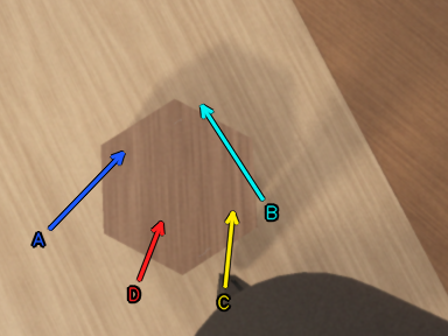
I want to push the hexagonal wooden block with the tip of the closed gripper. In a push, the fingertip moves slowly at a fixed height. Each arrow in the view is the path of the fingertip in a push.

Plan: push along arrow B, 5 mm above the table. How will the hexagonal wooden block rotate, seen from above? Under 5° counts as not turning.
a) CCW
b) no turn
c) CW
a
